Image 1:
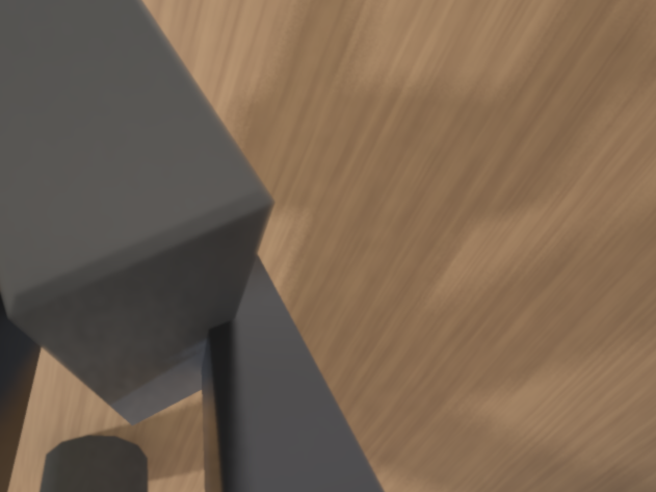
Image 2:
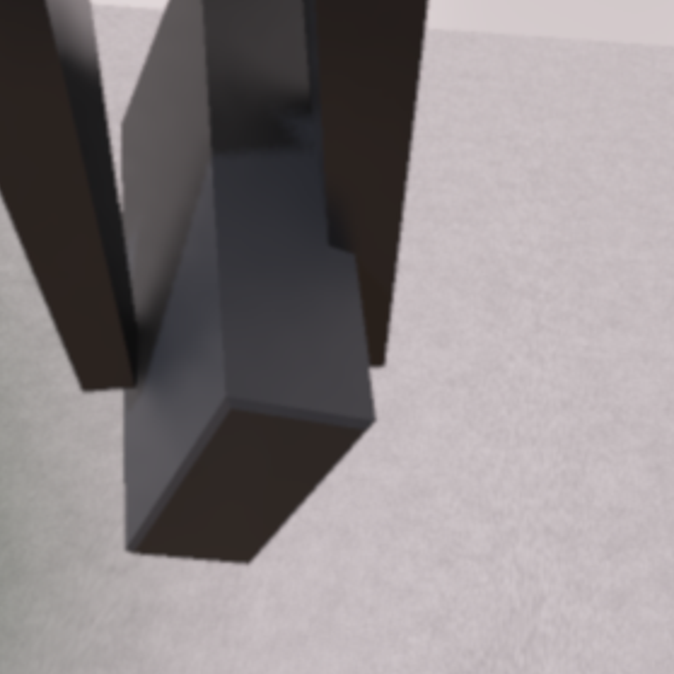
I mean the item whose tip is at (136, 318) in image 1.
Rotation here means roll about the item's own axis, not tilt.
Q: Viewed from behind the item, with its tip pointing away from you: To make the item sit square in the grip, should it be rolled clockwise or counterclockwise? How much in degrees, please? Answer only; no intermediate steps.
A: Clockwise, 26°
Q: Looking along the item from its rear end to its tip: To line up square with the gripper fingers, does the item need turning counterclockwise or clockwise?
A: Clockwise
